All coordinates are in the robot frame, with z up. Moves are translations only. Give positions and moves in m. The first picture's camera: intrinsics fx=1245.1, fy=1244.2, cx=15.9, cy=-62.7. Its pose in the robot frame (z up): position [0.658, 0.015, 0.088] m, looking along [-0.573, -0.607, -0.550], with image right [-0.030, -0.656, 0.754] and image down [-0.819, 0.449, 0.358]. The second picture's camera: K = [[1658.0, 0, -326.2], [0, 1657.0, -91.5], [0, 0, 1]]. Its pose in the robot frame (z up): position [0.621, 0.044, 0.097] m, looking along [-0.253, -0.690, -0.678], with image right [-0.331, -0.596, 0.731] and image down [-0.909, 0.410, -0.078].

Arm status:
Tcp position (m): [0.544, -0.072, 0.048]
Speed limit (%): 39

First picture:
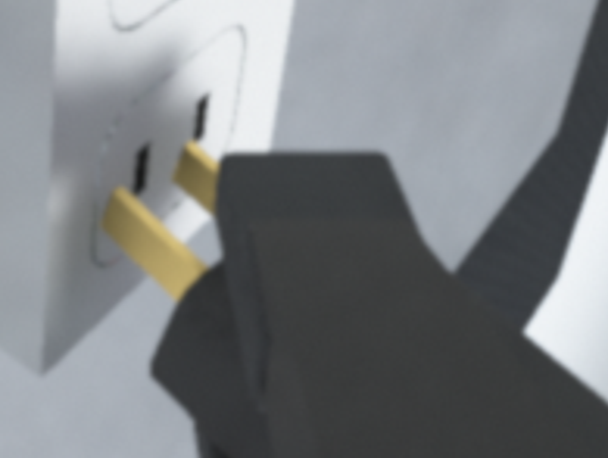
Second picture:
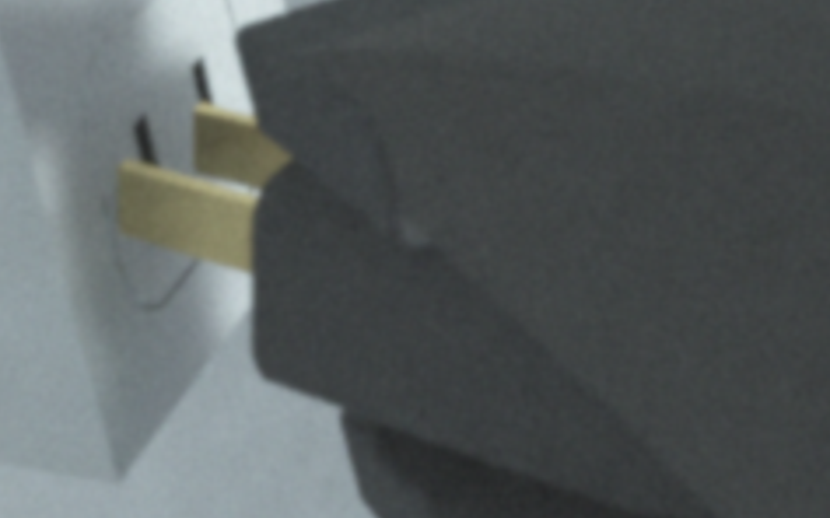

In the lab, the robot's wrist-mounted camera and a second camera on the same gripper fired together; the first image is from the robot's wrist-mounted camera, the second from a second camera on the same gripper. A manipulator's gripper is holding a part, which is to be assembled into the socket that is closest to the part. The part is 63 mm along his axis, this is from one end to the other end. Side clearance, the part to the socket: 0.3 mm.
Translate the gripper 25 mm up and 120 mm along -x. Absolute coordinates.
[0.424, -0.072, 0.073]
